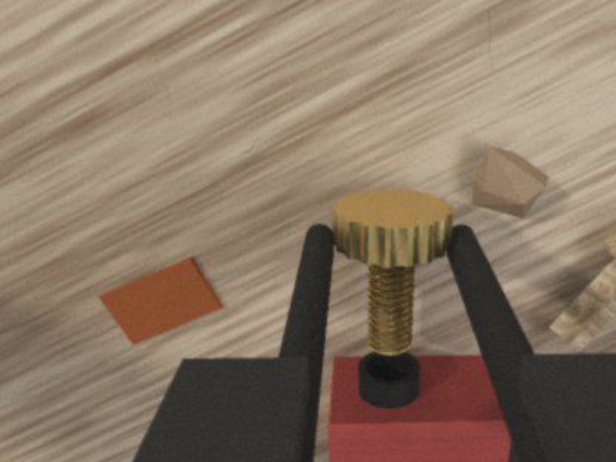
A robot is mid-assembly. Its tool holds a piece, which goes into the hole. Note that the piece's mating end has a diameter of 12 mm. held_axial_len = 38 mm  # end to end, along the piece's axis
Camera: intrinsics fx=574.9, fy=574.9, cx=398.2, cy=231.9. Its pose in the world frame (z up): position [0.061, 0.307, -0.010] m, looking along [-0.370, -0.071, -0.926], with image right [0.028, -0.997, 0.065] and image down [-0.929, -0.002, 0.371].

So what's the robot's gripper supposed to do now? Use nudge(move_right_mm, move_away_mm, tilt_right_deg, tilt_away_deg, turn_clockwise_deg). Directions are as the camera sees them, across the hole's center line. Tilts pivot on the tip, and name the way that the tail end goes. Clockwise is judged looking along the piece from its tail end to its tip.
nudge(0.1, 0.0, 0, 0, 0)
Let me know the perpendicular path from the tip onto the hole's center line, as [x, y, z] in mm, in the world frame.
[0.0, -0.1, 0.0]
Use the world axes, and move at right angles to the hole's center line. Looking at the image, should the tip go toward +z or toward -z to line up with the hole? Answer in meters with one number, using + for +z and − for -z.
0.0000
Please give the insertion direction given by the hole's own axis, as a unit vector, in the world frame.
[-1.00, 0.00, 0.00]
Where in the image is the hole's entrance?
(389, 366)
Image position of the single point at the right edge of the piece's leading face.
(411, 344)
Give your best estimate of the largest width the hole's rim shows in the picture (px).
48 px
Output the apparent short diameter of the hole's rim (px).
28 px
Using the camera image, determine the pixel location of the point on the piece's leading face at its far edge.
(390, 332)
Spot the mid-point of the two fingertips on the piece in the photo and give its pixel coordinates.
(390, 243)
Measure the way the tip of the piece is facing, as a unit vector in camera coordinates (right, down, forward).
[-0.03, 0.93, 0.37]
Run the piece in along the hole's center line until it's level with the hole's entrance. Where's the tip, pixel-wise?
(389, 366)
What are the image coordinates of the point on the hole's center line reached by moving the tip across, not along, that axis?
(390, 343)
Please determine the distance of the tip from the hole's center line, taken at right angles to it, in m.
0.0001 m
